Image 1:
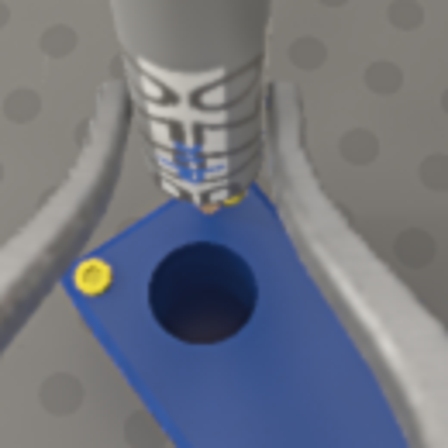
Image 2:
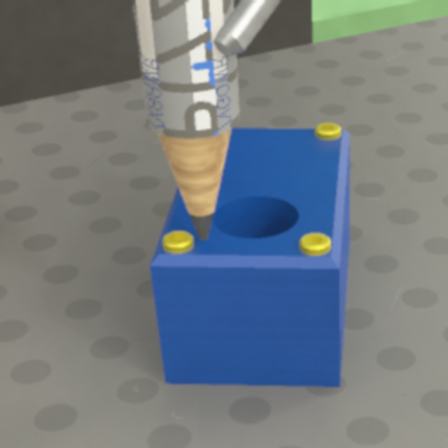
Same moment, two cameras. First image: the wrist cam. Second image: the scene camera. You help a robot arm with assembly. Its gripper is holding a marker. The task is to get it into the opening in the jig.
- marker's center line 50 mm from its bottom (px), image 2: [184, 10]
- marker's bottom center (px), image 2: [203, 237]
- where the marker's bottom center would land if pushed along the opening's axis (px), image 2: [204, 242]
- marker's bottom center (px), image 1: [209, 210]
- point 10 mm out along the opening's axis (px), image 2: [253, 177]
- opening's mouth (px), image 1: [202, 292]
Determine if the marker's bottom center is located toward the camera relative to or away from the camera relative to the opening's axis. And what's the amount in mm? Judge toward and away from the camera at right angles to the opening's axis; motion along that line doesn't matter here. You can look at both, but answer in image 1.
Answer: away, 15.4 mm
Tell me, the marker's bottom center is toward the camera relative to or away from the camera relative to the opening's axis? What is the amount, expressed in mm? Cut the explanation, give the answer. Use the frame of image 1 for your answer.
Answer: away, 15.4 mm
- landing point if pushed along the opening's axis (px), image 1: [209, 212]
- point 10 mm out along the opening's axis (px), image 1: [200, 276]
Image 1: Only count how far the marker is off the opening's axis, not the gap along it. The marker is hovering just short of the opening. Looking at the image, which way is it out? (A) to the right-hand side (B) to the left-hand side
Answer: A
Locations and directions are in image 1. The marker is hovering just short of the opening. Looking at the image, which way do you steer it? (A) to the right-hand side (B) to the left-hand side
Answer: B
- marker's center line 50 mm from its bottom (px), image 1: [198, 86]
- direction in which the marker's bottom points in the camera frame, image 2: [-0.01, 0.81, 0.58]
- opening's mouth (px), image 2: [256, 216]
